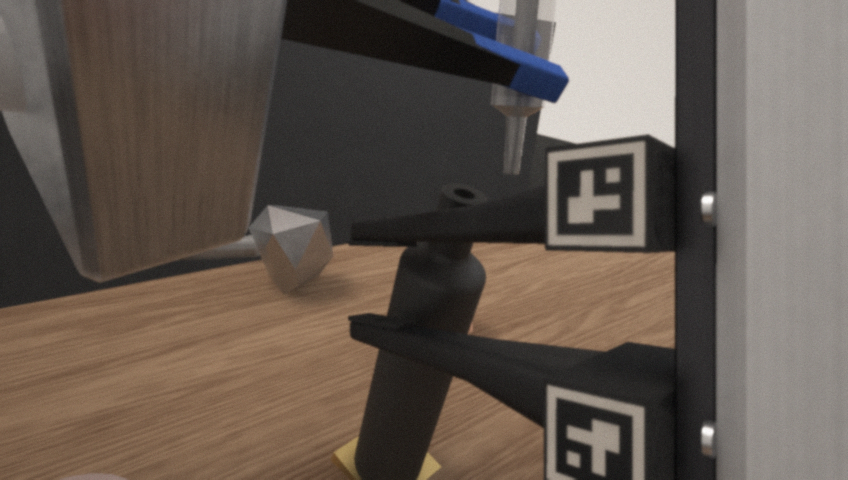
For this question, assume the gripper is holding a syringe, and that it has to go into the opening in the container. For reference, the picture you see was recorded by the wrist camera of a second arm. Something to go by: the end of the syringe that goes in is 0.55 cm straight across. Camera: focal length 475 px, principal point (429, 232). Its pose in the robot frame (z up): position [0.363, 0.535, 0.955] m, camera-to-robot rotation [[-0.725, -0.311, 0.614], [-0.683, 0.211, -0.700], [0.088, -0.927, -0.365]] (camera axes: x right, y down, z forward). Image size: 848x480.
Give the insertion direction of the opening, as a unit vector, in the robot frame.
[0.18, 0.00, -0.98]
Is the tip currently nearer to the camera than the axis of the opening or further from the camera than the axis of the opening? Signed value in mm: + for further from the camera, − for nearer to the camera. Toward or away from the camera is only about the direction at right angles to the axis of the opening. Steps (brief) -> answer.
Tip at (511, 173), opening at (464, 193)
Gap along the axis ≈ 3.4 mm
Pushed straight in, it lands at (507, 183)
Its miss has a component of 21.8 px further from the camera
Scale that way ≈ 1.29 px/mm
Offset = 21.8 / 1.29 = 16.9 mm
So: +16.9
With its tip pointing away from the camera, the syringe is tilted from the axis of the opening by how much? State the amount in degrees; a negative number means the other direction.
-10
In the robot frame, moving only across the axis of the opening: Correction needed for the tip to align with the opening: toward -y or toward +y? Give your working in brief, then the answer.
Move to the right ≈ -10.8 mm, along [-0.84, -0.53, -0.16]
Move further from the camera ≈ -16.8 mm, along [0.52, -0.85, 0.10]
y: -10.8 × -0.53 + -16.8 × -0.85 = 20.0 mm
So: +y
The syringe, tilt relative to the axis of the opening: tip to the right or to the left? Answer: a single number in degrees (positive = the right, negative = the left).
+12
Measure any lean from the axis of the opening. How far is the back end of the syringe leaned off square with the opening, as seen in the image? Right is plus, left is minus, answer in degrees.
-12°
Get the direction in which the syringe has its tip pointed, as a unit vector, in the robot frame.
[-0.09, 0.04, -0.99]
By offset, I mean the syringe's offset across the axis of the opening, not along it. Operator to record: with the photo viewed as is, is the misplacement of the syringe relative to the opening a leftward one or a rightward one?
Rightward
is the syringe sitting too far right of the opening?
yes
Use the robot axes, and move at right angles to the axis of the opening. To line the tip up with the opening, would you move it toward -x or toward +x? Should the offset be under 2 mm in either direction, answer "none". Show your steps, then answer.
Move to the right ≈ -10.8 mm, along [-0.84, -0.53, -0.16]
Move further from the camera ≈ -16.8 mm, along [0.52, -0.85, 0.10]
x: -10.8 × -0.84 + -16.8 × 0.52 = 0.3 mm
So: none
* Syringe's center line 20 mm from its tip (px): (517, 102)
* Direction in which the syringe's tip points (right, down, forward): [-0.05, 0.96, 0.28]
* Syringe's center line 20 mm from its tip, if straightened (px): (533, 106)
